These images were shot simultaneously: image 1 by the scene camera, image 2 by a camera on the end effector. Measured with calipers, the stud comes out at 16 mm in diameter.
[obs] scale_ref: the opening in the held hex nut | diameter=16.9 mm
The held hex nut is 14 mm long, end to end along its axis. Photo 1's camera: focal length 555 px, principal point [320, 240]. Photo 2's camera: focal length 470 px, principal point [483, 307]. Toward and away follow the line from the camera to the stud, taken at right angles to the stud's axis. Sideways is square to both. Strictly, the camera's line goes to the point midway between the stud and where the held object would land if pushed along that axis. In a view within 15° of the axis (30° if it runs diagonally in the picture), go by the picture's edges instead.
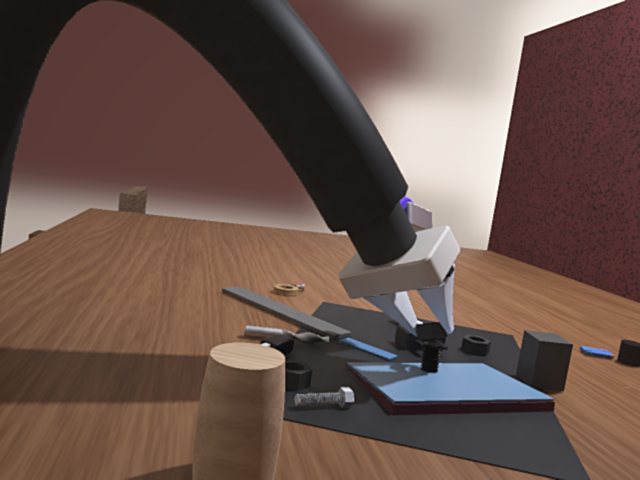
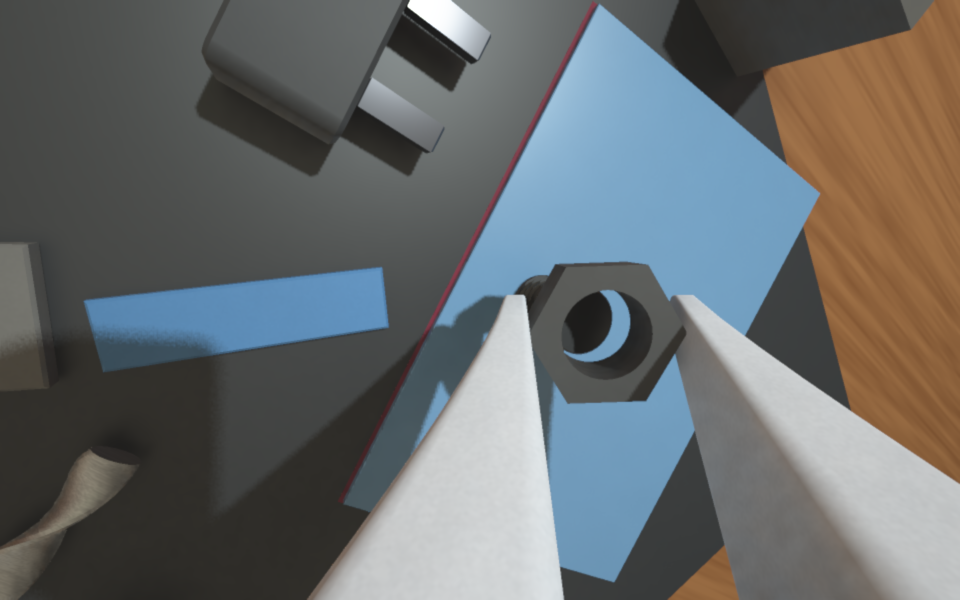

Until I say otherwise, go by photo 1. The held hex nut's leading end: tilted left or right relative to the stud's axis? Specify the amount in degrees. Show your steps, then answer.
Leading end at [432, 338]
10 mm back along its center line: [431, 326]
If it were straight, that would be at [433, 327]
The difference has a component of 2.7 px left
At about 1.16 px/mm, that's 2.7 / 1.16 = 2.3 mm
Its tail end leans asin(2.3 / 10) = 13° that way, so its leading end points right
Answer: Right, 13 degrees

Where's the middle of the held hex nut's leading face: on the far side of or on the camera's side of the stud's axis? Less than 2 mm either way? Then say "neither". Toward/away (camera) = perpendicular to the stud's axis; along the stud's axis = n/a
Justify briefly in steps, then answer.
Photo 1: leading end at [432, 338], stud at [432, 343]
Photo 2: leading end at [590, 323], stud at [583, 321]
Let g be the gap along the axis, d the offset away from photo 1's camera, and s the offset to the right in photo 1
s ≈ -0.4 mm
In photo 1 it looks 4.6 mm out along the axis: 0.98 g + 0.21 d = 4.6
In photo 2 it looks 1.4 mm out along the axis: 0.53 g - 0.68 d + 0.5 s = 1.4
Solving: g = 4.5 mm, d = 1.1 mm
Answer: neither

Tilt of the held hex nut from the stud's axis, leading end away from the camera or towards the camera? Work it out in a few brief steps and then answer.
If it were straight, the held hex nut would be seen about 78° from end-on
It's seen about 90° from end-on
Its tail end leans 90 - 78 = 12° away from the camera, so its leading end points towards the camera
Answer: Towards

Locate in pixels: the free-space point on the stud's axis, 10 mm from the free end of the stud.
[433, 332]

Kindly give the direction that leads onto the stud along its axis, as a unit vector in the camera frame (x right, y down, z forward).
[-0.11, 0.99, 0.06]

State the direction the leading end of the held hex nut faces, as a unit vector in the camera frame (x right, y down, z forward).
[0.08, 0.98, -0.19]

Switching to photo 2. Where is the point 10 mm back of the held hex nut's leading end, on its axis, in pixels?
[602, 331]

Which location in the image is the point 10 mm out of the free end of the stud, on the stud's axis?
[608, 332]

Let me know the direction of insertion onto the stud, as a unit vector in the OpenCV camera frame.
[-0.30, -0.18, 0.94]

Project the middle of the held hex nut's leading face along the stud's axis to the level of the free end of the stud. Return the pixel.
[580, 318]

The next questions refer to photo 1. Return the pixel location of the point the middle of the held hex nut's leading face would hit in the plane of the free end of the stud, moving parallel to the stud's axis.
[431, 343]
